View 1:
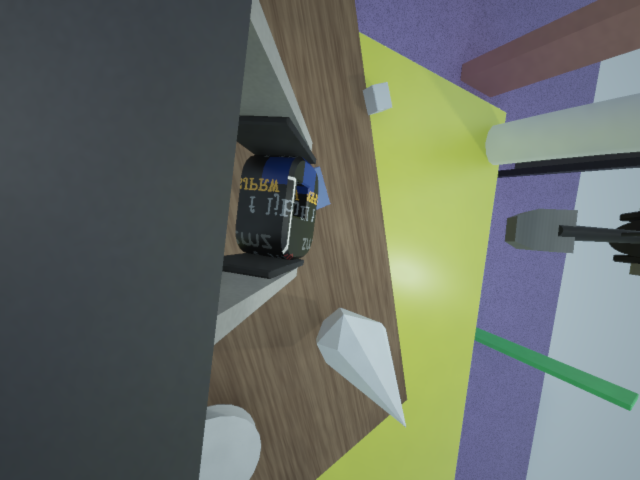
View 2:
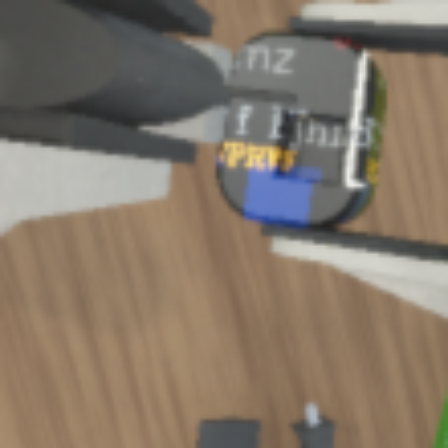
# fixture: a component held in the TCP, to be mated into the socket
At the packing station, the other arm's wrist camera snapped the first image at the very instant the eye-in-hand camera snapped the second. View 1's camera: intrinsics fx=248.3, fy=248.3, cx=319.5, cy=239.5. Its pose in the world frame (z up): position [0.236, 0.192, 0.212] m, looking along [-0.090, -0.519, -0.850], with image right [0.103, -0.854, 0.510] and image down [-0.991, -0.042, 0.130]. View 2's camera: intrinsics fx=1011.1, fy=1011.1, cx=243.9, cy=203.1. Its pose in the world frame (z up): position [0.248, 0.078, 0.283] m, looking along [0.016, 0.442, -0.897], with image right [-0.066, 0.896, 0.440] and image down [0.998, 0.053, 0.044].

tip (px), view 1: (510, 229)
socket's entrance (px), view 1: (302, 201)
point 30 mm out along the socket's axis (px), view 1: (405, 209)
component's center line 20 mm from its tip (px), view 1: (617, 236)
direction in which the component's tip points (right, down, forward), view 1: [-0.95, -0.09, 0.30]
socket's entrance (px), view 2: (309, 147)
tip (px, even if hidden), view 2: (194, 95)
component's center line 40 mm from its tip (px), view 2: (12, 54)
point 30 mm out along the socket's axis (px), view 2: (263, 134)
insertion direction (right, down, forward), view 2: [0.26, 0.00, 0.97]
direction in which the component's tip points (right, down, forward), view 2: [0.26, -0.03, 0.97]
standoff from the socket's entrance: 54.9 mm
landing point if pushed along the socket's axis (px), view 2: (300, 131)
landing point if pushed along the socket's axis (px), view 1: (303, 209)
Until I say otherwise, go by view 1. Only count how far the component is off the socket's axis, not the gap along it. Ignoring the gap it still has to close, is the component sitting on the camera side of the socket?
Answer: No
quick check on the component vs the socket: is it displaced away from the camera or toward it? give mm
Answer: away from the camera, 1.5 mm
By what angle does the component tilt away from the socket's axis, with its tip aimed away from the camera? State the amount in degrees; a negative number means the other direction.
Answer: 0
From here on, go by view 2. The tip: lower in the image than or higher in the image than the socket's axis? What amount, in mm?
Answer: higher, 2.5 mm
